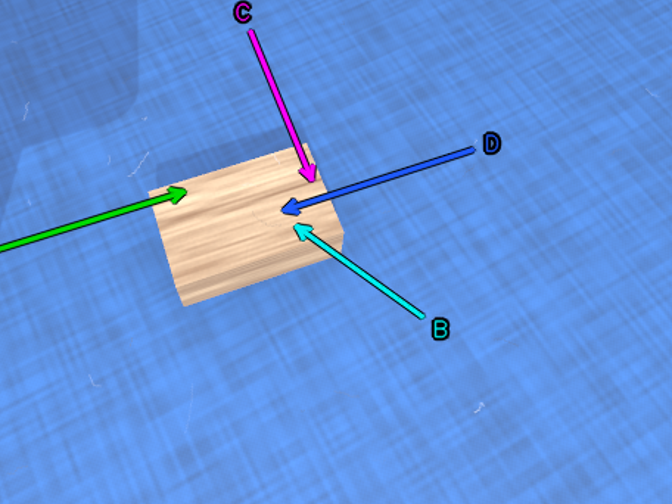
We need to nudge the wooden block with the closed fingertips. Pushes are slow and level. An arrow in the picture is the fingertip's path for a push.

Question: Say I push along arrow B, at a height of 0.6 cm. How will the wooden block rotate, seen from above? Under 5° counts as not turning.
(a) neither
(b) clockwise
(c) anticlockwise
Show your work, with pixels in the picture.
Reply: The push goes from (422, 316) to (297, 226).
In the picture, it goes mostly left.
The center of mass is at (246, 223).
The push's line passes above the center of mass.
Pushing left, above the center of mass, turns it counterclockwise.
Answer: c
